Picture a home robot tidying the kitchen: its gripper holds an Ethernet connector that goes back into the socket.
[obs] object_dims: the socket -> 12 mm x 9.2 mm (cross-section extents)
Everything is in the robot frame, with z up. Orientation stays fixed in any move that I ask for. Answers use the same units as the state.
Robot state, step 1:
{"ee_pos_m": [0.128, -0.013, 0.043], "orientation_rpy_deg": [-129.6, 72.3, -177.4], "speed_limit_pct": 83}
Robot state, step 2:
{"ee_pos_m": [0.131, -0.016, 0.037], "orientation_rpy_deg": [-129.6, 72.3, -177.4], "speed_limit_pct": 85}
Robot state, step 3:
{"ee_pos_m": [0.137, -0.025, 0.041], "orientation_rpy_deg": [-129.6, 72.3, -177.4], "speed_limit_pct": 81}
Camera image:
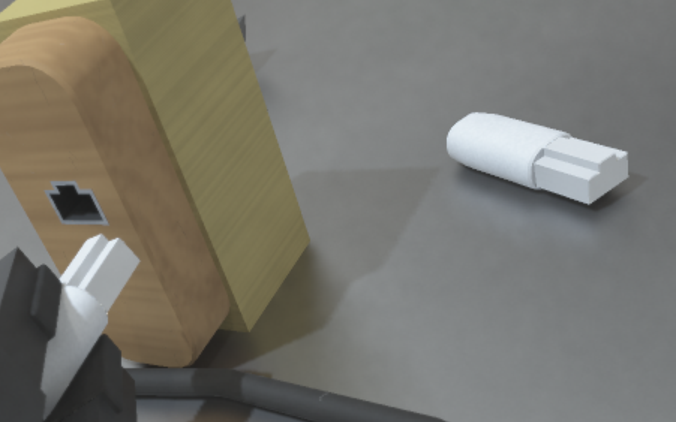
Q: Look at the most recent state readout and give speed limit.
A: 81%
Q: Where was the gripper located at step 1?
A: [0.128, -0.013, 0.043]
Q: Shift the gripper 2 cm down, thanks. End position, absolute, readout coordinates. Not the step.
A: [0.137, -0.025, 0.021]
